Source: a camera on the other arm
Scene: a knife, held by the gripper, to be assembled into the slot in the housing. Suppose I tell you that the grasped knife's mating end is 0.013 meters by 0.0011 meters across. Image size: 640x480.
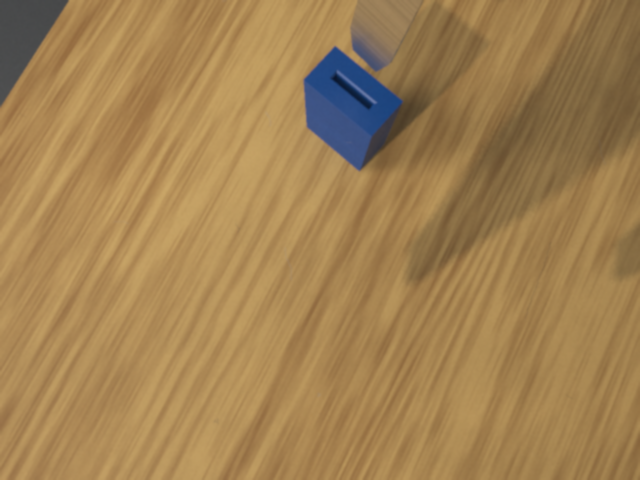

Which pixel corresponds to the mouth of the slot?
(353, 90)

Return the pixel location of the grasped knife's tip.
(364, 60)

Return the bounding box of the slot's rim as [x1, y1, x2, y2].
[331, 71, 374, 108]

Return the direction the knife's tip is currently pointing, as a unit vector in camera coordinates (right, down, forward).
[-0.08, 0.06, 1.00]

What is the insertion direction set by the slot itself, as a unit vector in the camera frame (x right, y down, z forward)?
[-0.01, 0.13, 0.99]

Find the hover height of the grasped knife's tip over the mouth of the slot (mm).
12 mm

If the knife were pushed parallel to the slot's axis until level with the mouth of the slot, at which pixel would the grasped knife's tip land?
(360, 82)

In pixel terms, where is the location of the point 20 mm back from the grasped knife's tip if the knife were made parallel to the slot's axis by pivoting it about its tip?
(375, 9)

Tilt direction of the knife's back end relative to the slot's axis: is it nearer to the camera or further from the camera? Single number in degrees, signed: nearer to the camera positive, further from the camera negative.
+3

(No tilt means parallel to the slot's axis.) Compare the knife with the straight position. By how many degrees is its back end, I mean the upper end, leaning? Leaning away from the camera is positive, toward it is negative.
-3°

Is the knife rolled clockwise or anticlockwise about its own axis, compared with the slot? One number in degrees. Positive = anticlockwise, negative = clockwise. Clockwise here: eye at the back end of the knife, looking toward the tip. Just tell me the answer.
-2

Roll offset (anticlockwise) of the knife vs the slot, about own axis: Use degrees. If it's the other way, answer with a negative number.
-2

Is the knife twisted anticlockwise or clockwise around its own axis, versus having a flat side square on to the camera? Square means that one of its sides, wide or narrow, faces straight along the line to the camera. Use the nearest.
Clockwise

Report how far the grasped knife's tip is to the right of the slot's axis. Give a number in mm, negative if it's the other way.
+2

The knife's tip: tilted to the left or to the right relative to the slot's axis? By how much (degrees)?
Left, 5°

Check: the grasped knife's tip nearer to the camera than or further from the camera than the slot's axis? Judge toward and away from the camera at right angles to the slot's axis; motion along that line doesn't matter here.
Further

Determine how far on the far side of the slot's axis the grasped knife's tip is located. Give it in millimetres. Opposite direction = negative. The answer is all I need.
+3
